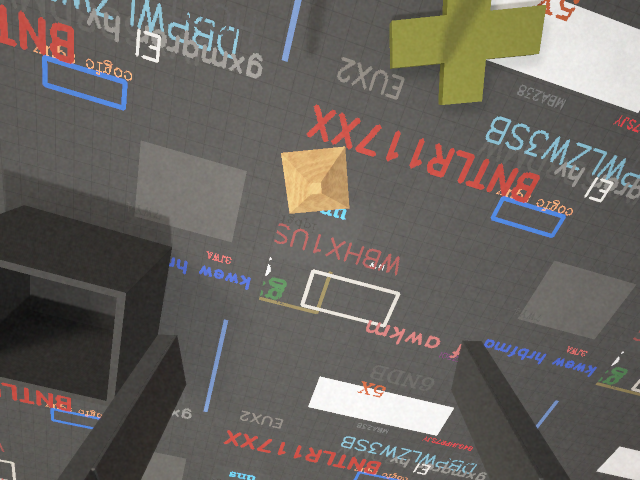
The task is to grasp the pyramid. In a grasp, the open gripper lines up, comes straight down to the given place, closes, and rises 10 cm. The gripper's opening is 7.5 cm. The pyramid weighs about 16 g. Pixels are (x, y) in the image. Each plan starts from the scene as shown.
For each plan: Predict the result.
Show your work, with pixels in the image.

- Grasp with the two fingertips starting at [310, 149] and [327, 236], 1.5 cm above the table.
Way in: clear.
The fingers overlap it by 0.8 cm from their tips.
They meet a corner or a slope.
That's too steep for friction to hold.
Answer: It slips out of the fingers as they lift.

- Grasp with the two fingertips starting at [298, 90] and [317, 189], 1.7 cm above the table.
Way in: a finger hits the pyramid at [310, 192].
Answer: A finger hits the pyramid on the way in.
